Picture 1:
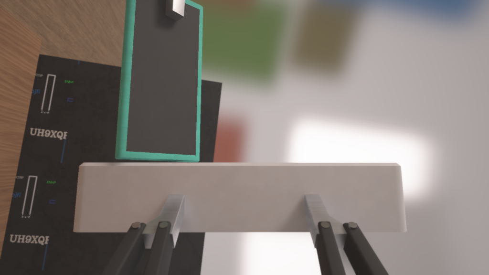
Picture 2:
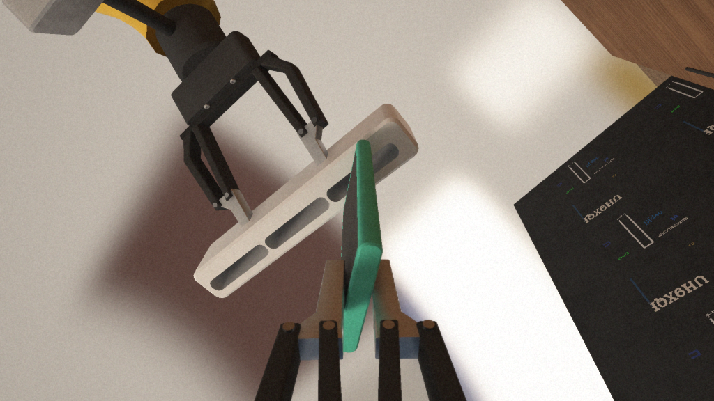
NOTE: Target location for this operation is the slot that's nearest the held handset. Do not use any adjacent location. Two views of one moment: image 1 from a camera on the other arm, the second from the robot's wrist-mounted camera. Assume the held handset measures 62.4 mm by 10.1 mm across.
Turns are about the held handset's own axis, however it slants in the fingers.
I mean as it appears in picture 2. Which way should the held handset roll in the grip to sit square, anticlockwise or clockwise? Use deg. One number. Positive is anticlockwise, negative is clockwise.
11.6
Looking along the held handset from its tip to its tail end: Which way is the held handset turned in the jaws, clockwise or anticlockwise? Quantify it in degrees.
11.6° anticlockwise
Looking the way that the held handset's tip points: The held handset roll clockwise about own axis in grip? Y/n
Yes
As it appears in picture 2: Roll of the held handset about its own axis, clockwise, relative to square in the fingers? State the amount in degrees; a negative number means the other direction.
11.6
